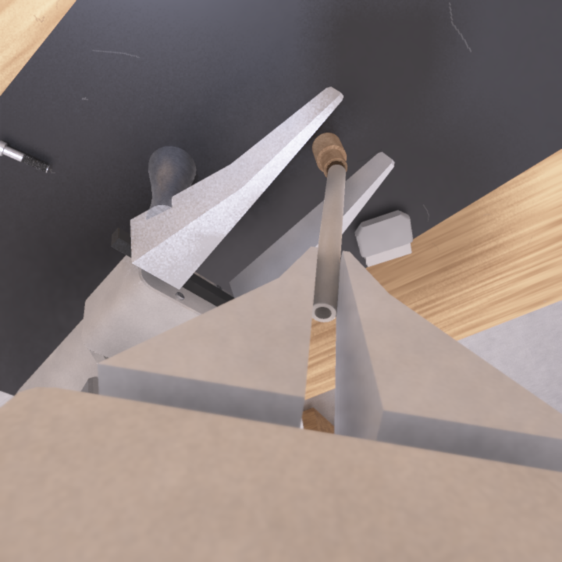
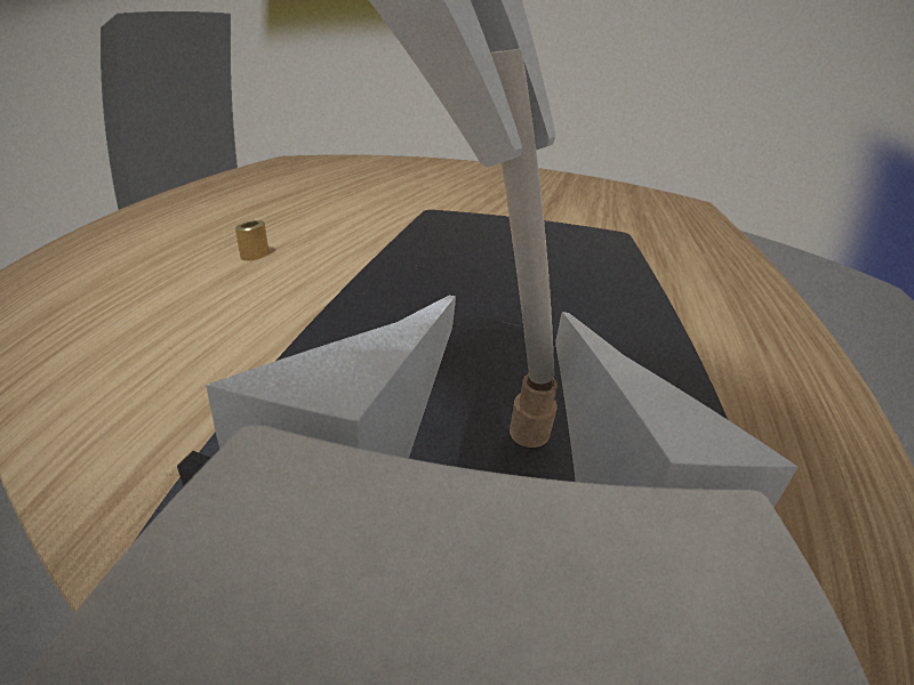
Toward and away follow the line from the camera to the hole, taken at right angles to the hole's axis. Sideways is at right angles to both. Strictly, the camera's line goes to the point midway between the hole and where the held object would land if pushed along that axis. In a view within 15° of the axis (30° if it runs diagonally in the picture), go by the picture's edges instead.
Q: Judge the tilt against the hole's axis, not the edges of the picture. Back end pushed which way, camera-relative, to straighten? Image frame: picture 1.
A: Away from the camera.
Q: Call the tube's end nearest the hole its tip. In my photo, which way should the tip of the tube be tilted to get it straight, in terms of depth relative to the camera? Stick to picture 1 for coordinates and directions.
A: Toward the camera
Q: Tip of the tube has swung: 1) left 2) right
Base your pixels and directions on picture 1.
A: 2
